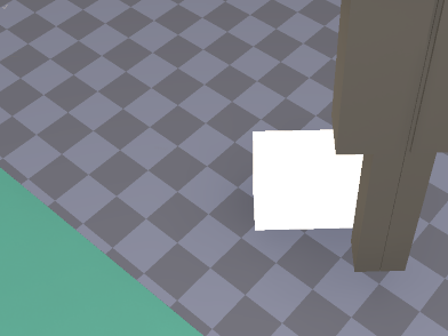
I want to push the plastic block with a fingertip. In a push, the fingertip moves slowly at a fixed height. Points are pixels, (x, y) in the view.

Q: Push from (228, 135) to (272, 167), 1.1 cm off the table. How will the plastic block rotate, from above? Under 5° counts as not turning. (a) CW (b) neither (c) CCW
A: c
